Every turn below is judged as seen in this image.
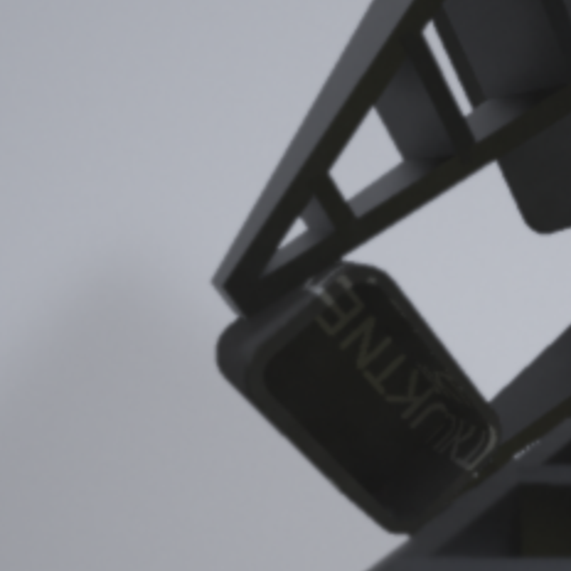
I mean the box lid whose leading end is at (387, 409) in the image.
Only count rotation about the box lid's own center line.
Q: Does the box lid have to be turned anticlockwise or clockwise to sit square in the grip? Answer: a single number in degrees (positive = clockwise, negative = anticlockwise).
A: +7
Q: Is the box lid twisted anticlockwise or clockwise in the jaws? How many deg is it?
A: 7° anticlockwise
